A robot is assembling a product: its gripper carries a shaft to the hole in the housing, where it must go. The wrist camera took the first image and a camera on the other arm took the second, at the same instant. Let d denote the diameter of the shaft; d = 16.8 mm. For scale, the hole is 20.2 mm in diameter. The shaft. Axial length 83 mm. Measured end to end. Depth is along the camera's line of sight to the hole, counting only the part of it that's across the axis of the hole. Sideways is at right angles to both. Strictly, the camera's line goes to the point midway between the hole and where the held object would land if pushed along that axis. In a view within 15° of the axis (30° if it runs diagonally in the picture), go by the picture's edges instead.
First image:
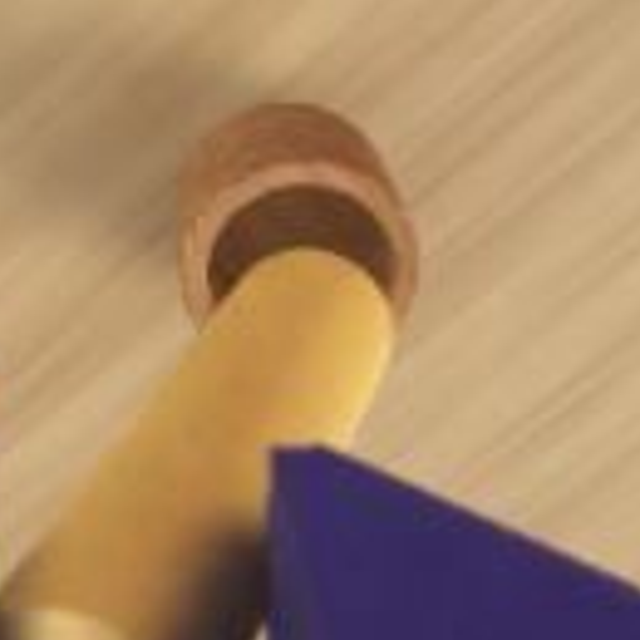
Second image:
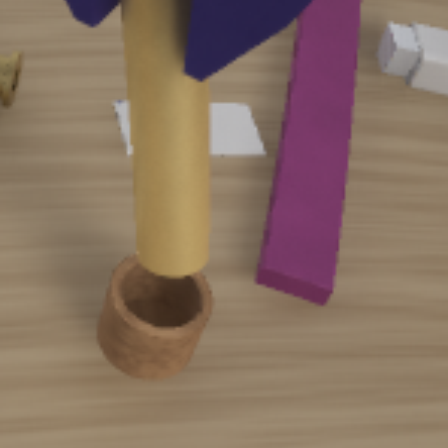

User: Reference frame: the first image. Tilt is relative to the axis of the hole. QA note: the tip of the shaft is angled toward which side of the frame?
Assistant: Right

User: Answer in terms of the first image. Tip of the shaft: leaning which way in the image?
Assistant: Right

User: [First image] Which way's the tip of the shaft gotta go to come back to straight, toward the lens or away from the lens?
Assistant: Toward
